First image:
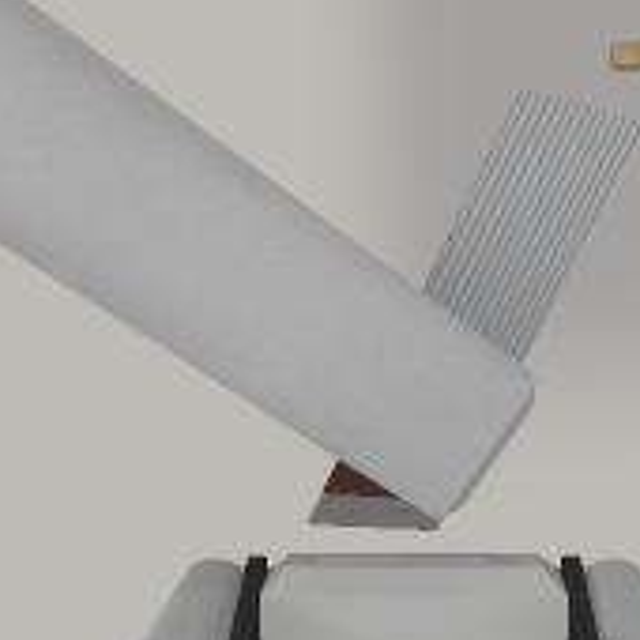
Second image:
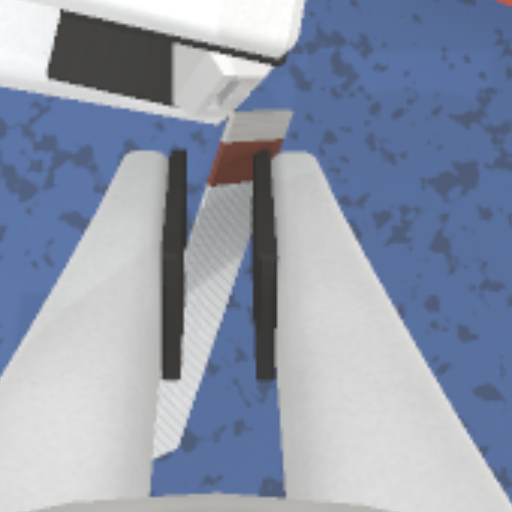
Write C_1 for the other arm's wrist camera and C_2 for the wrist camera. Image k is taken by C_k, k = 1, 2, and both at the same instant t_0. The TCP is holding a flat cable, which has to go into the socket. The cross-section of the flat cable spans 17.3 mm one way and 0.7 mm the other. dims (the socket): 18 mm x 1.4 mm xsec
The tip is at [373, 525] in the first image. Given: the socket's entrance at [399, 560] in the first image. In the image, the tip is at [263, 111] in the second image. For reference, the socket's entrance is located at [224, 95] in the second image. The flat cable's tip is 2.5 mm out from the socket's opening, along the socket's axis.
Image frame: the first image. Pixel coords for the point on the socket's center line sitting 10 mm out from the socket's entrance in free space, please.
[399, 466]

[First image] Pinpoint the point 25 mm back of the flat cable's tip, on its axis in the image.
[473, 331]

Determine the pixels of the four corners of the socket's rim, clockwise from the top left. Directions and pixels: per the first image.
[314, 558], [485, 558], [486, 562], [313, 562]

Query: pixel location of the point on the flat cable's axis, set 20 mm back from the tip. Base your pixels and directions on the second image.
[215, 251]

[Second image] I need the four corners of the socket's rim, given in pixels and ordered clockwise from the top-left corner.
[232, 80], [242, 81], [218, 109], [208, 109]

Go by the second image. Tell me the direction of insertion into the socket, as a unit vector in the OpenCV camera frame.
[0.01, -0.95, 0.31]

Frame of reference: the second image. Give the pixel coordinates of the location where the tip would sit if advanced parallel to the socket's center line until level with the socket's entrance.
[263, 93]

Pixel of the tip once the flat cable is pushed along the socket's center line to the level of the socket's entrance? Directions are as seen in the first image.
[373, 548]

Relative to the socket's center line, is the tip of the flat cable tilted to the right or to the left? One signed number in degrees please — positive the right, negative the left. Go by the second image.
18

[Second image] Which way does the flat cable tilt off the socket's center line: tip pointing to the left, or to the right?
right

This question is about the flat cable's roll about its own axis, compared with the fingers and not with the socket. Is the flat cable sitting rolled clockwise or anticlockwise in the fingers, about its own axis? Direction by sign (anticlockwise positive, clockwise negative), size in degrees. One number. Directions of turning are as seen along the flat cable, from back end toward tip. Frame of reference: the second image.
30

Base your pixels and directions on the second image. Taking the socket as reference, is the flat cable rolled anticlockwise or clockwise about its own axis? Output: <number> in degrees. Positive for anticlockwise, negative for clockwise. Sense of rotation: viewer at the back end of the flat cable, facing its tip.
36

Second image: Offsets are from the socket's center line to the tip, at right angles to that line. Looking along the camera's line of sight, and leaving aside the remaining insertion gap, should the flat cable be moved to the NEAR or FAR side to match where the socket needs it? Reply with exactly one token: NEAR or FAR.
FAR

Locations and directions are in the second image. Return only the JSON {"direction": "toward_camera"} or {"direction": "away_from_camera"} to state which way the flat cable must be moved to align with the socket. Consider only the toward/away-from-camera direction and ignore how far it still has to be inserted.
{"direction": "away_from_camera"}

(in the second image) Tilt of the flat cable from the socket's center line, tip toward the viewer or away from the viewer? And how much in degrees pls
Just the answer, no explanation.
toward, 22°

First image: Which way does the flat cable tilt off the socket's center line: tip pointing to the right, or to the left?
left

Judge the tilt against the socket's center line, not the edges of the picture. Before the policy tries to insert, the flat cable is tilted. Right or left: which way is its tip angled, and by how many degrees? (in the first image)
Left, 24 degrees
